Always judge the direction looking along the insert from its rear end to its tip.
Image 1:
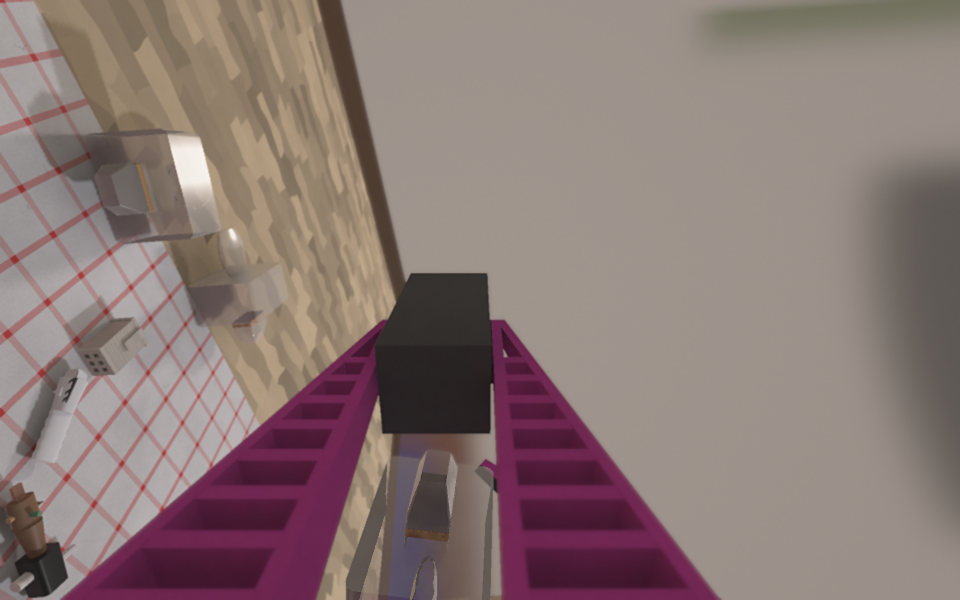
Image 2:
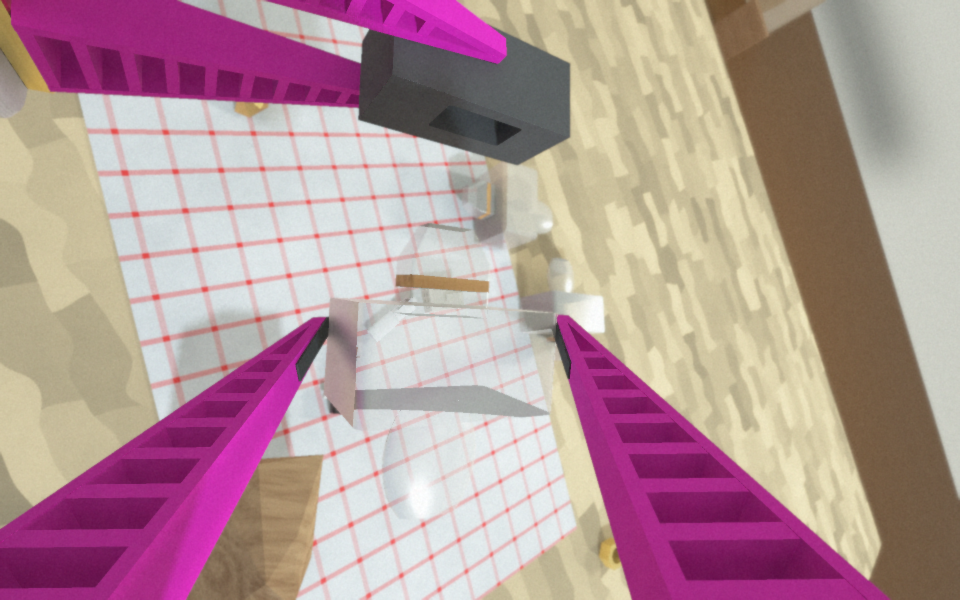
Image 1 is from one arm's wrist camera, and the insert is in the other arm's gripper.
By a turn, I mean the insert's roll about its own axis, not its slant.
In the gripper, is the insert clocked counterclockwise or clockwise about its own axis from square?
clockwise
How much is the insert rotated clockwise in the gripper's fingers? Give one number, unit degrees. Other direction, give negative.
+29
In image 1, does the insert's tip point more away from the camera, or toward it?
toward
